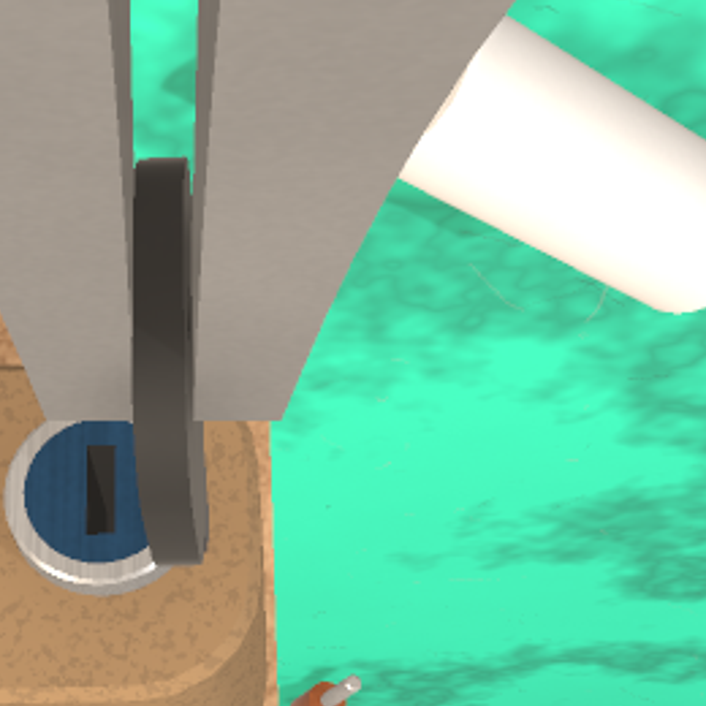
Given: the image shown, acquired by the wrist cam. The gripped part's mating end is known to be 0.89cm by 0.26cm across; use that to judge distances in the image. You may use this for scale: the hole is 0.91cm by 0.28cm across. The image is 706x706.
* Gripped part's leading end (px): (195, 519)
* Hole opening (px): (101, 489)
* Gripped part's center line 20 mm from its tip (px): (182, 434)
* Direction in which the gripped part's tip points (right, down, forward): [0.07, 0.42, 0.91]
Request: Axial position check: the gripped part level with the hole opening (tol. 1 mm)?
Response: Yes
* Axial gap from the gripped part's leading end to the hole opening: 0.2 mm
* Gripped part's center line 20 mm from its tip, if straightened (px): (182, 434)
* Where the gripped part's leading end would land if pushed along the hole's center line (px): (195, 519)
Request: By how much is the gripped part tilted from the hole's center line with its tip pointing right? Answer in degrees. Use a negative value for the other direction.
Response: 0
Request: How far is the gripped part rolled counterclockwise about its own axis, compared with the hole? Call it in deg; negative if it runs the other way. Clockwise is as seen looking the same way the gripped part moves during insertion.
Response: 0
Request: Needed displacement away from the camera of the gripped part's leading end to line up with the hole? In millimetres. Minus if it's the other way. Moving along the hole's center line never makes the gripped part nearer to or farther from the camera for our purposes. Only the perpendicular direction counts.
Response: +5.1
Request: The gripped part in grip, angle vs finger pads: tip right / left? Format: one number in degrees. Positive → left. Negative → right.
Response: -4
